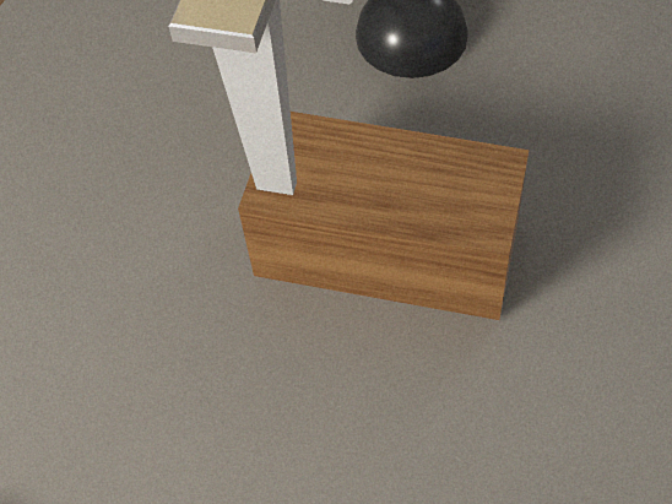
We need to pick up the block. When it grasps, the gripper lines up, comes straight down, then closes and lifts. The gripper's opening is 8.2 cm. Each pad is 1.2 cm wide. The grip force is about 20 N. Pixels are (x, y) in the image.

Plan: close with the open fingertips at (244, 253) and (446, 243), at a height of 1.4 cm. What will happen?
A finger hits the block on the way in.
